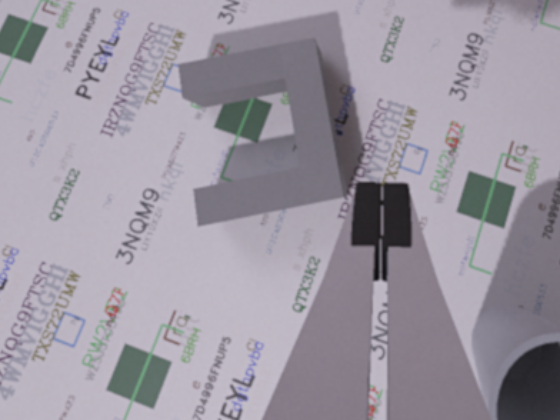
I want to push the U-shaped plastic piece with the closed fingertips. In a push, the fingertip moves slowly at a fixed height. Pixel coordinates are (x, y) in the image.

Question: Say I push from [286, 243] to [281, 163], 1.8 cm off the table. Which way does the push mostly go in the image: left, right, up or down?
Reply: up

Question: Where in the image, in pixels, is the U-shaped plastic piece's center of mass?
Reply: [277, 129]

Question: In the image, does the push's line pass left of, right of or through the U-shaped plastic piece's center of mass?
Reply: Through it

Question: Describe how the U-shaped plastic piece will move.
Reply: It slides along with almost no turn.
